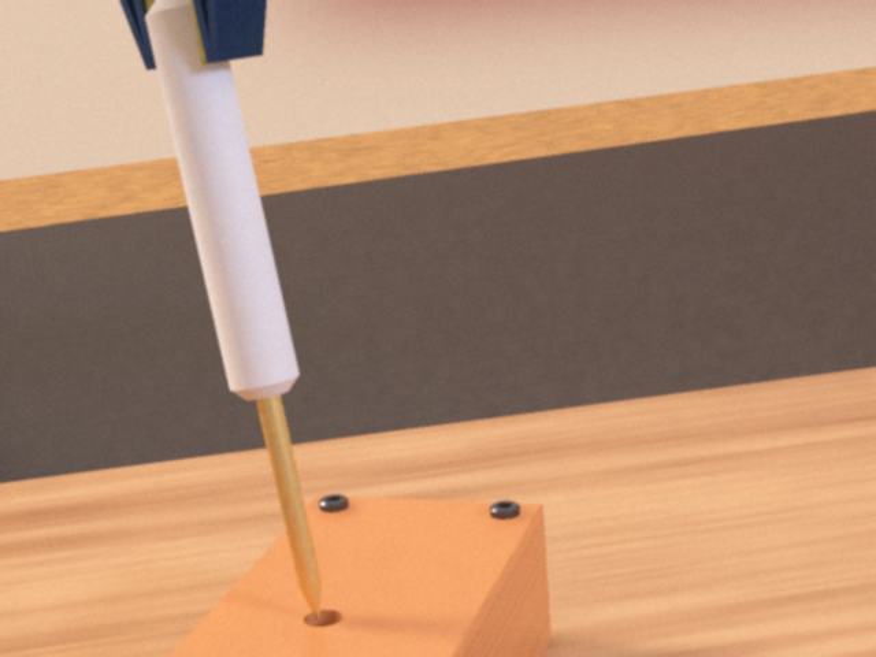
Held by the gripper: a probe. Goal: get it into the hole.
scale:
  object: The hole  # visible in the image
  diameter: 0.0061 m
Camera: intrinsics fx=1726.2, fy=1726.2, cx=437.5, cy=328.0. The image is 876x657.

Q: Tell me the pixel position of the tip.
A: (317, 618)
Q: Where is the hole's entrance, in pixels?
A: (323, 618)
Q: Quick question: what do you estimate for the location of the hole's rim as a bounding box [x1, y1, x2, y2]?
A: [303, 609, 343, 627]
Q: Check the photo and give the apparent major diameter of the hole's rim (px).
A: 40 px
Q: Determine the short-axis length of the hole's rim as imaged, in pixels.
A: 17 px
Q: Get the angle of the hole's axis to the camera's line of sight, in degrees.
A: 65 deg
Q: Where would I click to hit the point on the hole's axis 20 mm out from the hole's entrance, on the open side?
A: (311, 495)
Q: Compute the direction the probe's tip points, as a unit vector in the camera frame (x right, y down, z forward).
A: [0.21, 0.97, 0.11]
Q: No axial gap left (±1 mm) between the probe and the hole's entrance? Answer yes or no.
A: yes
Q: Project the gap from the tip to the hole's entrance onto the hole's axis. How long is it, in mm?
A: 0.2 mm
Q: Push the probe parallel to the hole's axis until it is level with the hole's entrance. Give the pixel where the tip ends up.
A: (318, 619)
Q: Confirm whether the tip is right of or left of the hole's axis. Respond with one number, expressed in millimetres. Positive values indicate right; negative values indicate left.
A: -0.8
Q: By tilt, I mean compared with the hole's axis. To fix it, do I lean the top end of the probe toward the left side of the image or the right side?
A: Right side
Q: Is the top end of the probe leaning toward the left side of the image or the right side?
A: Left side
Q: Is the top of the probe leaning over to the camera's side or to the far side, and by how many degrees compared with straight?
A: To the far side, 10 degrees.
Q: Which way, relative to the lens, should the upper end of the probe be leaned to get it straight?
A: Toward the lens
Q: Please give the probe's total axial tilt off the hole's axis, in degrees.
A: 12 deg
